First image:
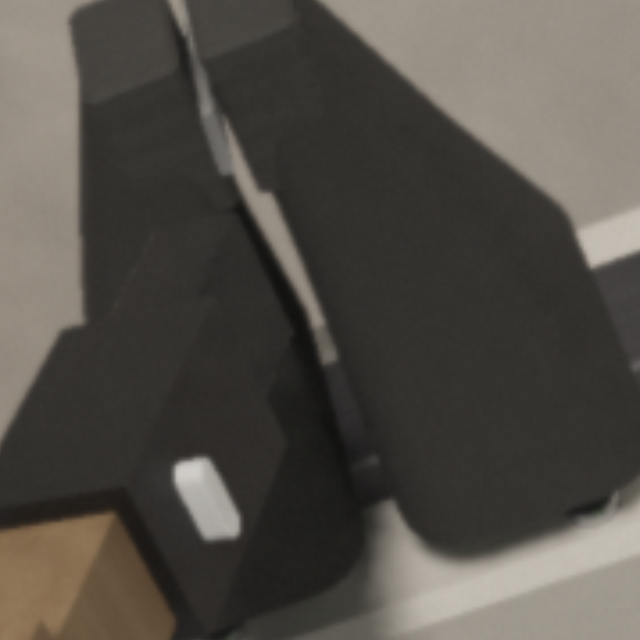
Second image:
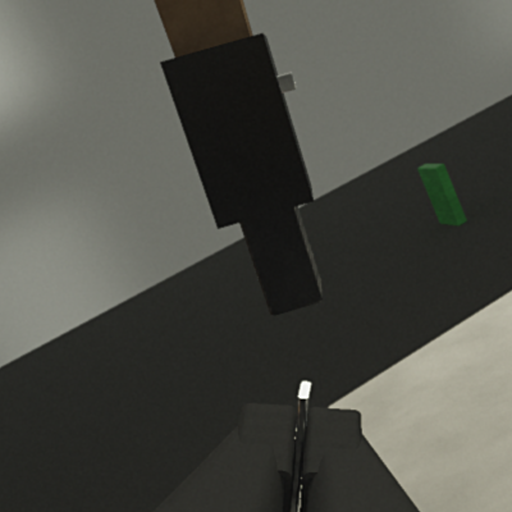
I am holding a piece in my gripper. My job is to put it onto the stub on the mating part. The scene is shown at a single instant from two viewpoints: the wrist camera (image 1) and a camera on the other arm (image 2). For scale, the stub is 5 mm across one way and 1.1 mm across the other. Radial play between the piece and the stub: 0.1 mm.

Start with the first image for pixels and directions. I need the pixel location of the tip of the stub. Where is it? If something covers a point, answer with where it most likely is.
(218, 144)

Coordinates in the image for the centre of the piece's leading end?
(224, 280)

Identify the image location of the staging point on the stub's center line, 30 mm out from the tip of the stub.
(260, 357)

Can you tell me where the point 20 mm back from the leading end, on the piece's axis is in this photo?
(138, 462)

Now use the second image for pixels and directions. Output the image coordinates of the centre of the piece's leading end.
(297, 297)

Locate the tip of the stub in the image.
(304, 390)

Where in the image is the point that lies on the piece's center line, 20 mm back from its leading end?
(246, 141)

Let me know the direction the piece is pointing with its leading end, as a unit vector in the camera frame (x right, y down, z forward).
[0.26, 0.91, 0.31]

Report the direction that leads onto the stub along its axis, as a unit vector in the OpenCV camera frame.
[-0.11, 0.94, 0.32]

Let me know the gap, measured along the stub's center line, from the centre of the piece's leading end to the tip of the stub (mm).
14.0

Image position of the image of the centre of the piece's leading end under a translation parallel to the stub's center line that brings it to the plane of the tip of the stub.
(288, 398)

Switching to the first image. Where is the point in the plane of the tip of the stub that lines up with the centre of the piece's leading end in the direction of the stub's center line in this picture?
(207, 187)

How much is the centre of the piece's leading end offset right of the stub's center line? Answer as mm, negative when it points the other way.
-1.4

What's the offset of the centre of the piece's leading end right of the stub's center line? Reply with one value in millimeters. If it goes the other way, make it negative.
-1.4

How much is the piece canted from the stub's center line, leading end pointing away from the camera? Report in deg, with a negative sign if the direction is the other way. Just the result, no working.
-3

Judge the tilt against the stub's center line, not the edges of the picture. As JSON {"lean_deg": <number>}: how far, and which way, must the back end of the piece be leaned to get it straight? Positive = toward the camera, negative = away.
{"lean_deg": 3}

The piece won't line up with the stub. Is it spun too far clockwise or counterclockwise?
It's spun 6° too far counterclockwise.

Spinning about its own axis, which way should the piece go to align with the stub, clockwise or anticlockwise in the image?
It should go clockwise.

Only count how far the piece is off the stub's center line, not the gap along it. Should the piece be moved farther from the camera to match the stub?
No

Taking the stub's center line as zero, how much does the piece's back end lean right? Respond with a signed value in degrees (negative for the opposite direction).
-21

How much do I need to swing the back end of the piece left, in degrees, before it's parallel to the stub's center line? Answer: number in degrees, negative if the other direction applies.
-21

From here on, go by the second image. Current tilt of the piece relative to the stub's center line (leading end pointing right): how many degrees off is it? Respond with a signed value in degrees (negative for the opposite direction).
22

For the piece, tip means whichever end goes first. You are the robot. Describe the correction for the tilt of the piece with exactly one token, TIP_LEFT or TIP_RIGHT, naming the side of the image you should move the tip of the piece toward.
TIP_LEFT

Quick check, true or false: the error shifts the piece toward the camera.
True

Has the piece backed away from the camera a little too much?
No
